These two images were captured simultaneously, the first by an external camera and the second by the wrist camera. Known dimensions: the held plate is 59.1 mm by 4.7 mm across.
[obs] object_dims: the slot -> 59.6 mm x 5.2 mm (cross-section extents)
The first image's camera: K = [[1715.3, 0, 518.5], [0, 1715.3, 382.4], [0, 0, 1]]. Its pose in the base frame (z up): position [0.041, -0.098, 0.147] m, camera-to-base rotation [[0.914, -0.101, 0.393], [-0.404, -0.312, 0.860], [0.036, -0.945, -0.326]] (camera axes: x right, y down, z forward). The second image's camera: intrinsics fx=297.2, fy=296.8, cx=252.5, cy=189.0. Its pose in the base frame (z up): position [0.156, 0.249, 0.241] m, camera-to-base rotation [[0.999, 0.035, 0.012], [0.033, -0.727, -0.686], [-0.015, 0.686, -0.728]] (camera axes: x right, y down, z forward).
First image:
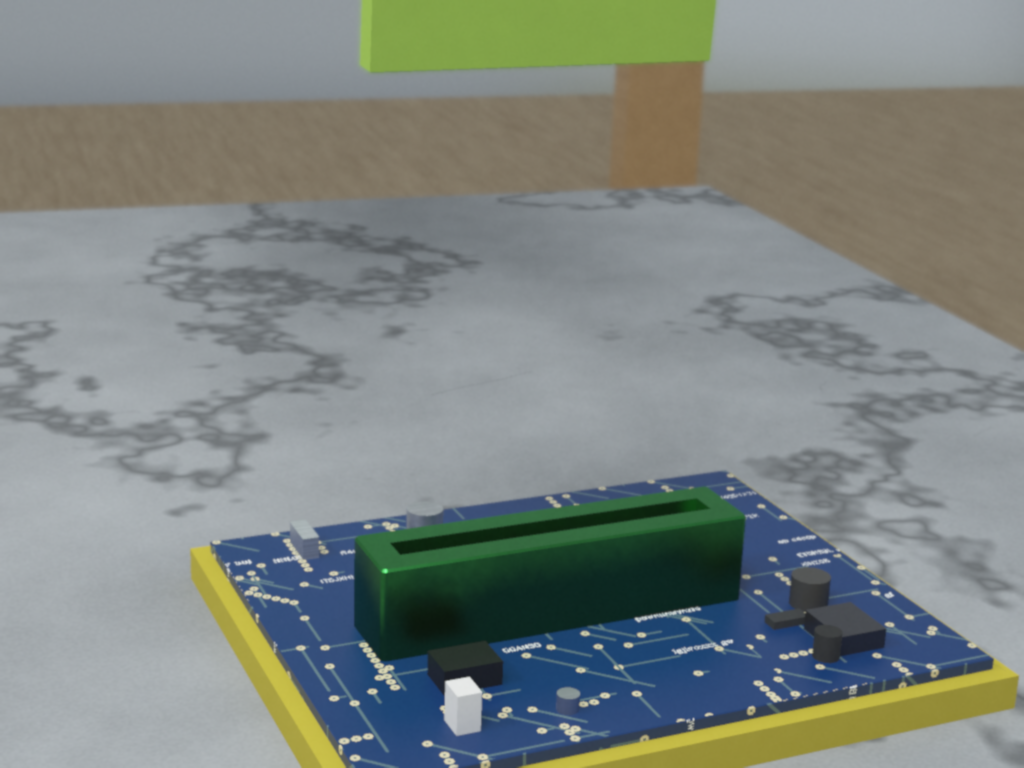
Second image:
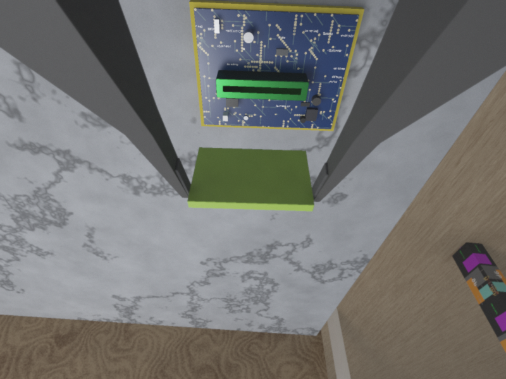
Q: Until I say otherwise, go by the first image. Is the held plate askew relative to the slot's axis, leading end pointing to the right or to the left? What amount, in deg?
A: 2° left
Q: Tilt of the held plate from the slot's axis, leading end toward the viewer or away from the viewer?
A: away
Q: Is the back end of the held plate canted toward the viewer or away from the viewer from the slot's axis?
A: toward
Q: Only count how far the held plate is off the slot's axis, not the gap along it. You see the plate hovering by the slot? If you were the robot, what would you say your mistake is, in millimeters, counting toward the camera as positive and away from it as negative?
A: +2 mm
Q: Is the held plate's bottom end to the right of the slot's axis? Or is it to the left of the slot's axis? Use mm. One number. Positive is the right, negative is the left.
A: -6
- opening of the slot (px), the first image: [555, 525]
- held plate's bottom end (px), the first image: [541, 63]
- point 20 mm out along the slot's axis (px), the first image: [560, 418]
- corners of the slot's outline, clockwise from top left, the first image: [389, 542], [696, 498], [710, 508], [400, 555]
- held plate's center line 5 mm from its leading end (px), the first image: [543, 32]
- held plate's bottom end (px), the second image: [252, 151]
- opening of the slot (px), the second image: [262, 90]
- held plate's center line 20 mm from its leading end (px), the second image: [251, 177]
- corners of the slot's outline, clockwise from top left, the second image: [222, 85], [301, 88], [300, 95], [222, 92]
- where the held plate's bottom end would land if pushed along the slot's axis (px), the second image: [254, 88]
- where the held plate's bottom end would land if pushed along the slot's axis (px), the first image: [522, 527]
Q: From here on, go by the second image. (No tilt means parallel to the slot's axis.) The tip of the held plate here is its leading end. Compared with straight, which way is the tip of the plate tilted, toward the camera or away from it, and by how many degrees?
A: Toward the camera, 4°
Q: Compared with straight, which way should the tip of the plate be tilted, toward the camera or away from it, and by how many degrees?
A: Away from the camera, 4°
